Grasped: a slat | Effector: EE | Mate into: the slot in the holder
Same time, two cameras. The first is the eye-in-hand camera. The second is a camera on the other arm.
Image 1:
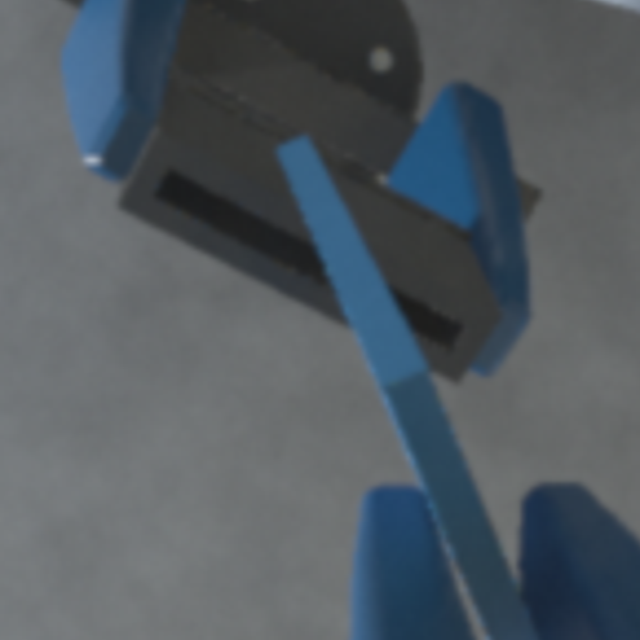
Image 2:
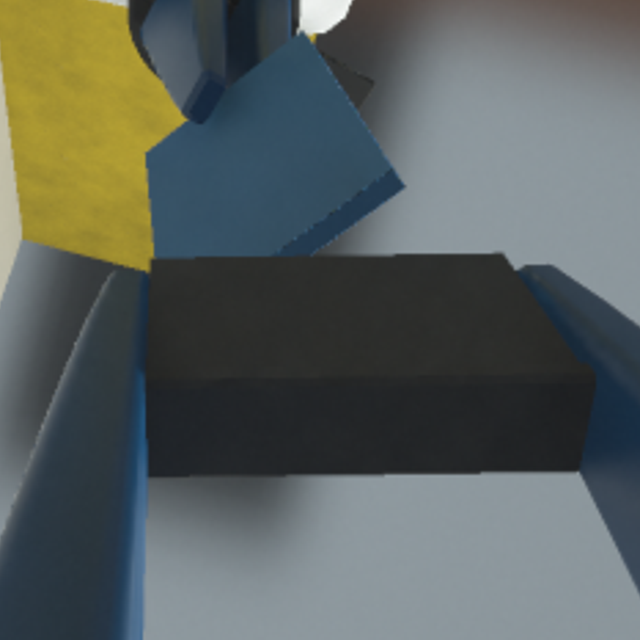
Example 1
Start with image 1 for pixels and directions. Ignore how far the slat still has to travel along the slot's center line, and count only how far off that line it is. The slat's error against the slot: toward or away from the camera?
Away
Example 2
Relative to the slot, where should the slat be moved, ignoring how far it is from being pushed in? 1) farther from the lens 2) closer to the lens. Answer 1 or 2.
2
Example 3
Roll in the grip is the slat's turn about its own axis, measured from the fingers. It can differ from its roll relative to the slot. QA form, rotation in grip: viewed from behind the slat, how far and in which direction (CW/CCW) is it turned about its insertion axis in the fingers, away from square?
23° CCW
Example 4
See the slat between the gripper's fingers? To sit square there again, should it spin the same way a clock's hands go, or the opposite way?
It should spin the same way as a clock's hands, by 23°.
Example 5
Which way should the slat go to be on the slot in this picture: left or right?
left
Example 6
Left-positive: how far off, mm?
-5.7 mm
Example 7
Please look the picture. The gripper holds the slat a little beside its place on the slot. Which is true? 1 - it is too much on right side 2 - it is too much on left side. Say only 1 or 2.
1
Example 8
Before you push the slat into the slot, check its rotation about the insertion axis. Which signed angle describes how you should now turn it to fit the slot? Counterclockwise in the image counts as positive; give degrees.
+38°
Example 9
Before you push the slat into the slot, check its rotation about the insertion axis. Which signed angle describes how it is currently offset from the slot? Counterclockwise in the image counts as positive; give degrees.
-38°
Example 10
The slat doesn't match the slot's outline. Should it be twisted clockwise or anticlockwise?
anticlockwise
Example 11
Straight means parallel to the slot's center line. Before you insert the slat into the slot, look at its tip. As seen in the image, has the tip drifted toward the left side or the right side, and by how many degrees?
The left side, 4 degrees
